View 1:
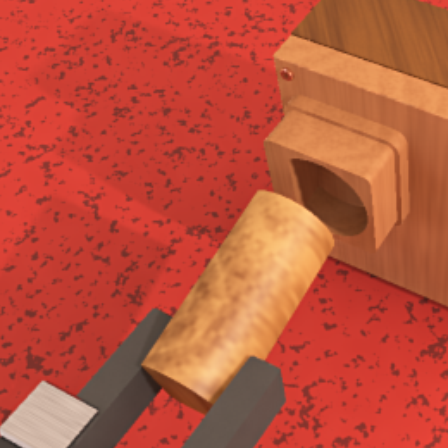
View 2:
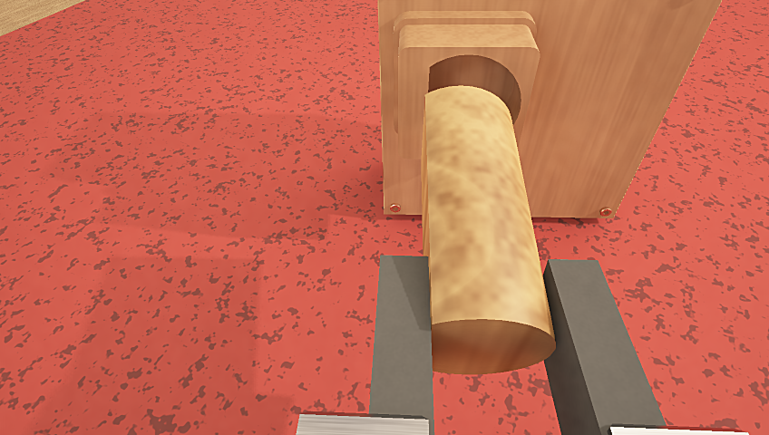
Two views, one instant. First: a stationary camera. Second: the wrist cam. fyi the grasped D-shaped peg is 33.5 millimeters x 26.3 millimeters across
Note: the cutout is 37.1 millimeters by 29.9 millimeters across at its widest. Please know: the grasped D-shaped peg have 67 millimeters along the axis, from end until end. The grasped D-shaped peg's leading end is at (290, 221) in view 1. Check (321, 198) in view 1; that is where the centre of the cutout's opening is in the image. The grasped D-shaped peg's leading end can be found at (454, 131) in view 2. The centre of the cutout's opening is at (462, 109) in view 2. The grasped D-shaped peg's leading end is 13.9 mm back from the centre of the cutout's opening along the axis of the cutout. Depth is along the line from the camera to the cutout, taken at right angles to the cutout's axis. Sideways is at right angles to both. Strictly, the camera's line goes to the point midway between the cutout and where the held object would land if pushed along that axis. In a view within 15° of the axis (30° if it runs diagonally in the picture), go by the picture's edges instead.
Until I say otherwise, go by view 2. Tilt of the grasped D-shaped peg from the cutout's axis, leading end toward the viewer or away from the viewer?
toward

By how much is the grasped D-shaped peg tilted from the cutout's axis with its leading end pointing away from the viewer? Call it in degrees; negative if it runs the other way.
-8

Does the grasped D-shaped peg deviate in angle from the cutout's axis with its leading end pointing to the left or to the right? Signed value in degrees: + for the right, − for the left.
1

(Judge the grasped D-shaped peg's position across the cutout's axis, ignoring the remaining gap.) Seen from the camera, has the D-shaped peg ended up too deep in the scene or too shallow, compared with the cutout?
Too shallow

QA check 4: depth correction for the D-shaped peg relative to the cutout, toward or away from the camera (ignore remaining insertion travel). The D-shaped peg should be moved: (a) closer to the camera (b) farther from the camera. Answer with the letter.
b
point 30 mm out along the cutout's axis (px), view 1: (274, 261)
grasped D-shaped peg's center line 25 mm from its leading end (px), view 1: (252, 281)
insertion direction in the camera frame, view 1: [0.47, -0.71, 0.53]
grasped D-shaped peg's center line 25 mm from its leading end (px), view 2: (460, 196)
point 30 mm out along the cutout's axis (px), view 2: (470, 168)
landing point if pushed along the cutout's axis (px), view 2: (451, 106)
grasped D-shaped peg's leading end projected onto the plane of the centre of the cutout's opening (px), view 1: (312, 193)

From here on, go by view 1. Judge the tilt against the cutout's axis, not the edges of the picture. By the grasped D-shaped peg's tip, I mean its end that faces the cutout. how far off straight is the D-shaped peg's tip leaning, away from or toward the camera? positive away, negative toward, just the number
-7°
